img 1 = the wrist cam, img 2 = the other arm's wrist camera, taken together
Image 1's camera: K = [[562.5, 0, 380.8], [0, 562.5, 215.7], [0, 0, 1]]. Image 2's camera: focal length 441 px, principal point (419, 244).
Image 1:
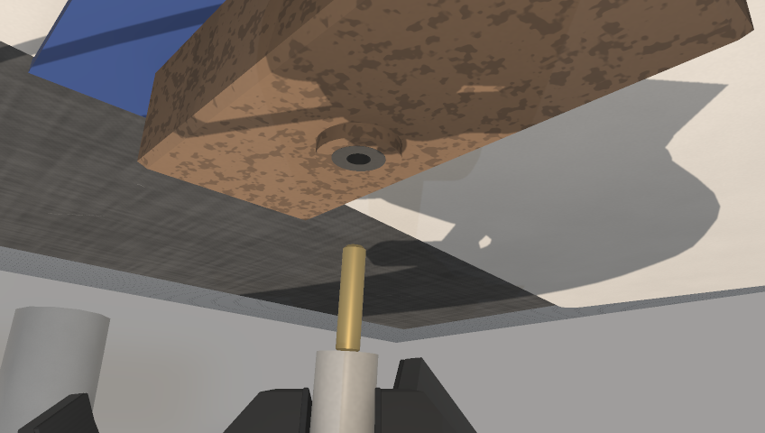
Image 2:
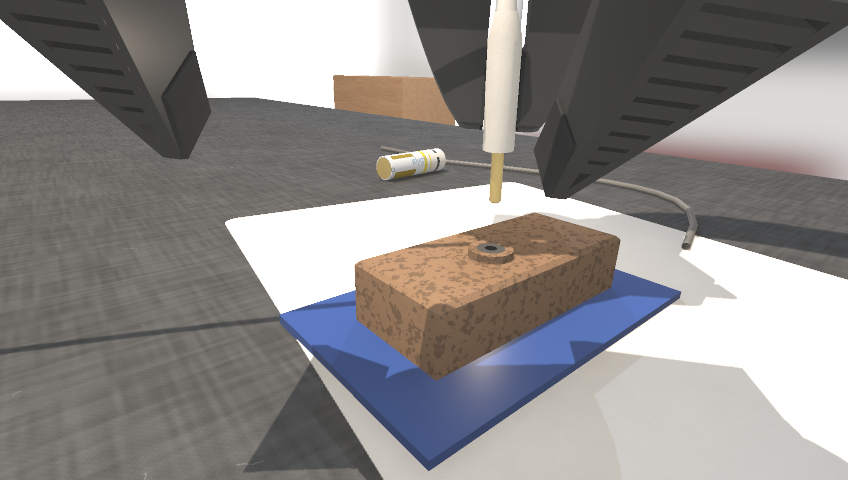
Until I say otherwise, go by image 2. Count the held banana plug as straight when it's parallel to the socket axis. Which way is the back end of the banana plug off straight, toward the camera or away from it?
Toward the camera, by 4°.
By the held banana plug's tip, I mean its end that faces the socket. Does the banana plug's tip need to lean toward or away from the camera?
It needs to lean toward the camera.
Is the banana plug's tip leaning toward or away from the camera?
It's leaning away from the camera.
